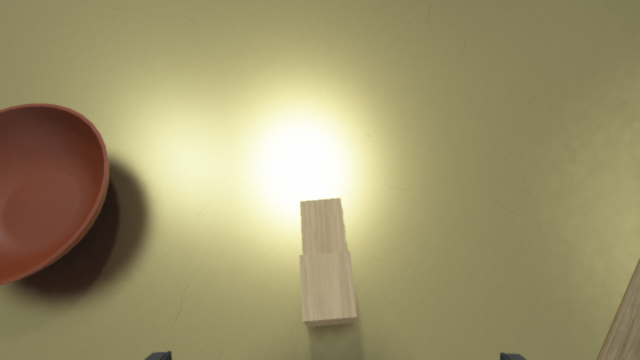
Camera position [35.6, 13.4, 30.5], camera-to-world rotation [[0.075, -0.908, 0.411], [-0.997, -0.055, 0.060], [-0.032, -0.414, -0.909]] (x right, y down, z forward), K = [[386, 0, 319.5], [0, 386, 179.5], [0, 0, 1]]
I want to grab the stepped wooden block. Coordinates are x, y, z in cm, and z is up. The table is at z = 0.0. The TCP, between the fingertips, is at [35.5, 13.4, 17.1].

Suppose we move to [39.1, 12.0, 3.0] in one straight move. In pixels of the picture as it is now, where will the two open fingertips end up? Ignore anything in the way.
[282, 300] and [433, 300]

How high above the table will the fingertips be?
3.0 cm

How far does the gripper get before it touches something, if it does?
All the way

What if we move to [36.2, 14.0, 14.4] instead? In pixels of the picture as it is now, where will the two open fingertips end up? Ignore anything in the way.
[188, 335] and [454, 336]

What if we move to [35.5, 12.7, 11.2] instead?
[235, 358] and [462, 359]
